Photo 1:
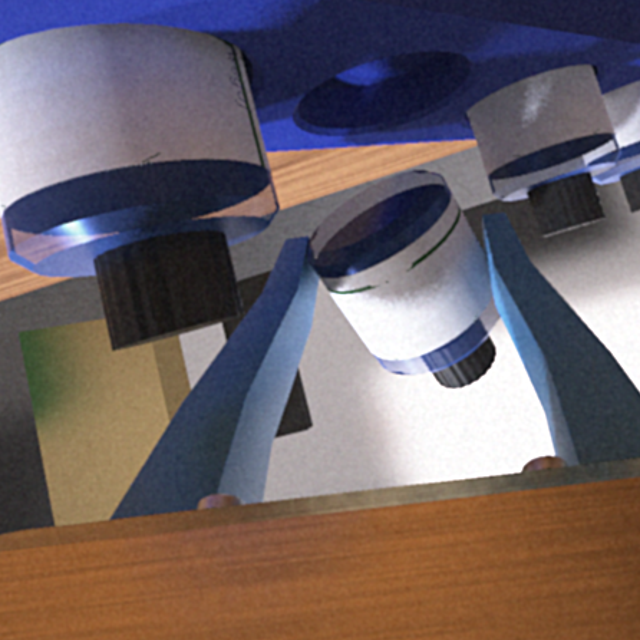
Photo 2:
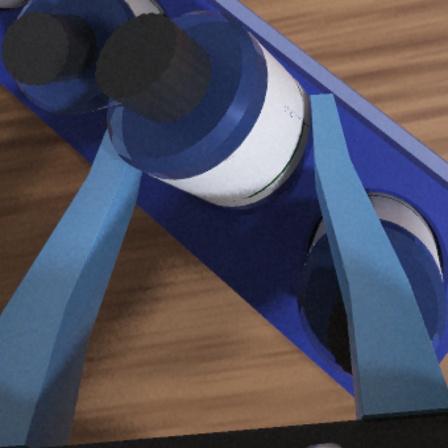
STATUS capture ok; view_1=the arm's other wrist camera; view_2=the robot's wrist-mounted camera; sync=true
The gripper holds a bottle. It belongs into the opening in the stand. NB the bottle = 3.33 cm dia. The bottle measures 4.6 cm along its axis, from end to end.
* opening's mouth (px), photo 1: (387, 99)
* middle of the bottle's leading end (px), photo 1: (369, 208)
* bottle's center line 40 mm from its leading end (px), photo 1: (454, 344)
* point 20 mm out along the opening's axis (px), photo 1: (414, 193)
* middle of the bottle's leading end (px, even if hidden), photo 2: (253, 137)
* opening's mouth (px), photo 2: (235, 149)
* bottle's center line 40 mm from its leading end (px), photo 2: (155, 67)
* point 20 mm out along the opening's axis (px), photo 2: (212, 166)
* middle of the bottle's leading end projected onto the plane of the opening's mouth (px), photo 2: (270, 124)
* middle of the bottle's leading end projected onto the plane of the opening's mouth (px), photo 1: (345, 122)

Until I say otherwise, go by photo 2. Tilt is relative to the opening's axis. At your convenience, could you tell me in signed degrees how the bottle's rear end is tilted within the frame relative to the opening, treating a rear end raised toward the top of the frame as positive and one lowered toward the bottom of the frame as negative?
+27°

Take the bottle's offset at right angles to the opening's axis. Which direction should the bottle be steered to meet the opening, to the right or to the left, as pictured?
It should be steered to the left.

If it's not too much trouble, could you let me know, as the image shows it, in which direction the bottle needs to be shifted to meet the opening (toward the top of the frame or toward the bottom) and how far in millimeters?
Toward the bottom of the frame, 6.9 mm

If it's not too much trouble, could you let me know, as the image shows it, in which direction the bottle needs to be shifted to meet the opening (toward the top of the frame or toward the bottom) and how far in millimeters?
Toward the bottom of the frame, 6.9 mm
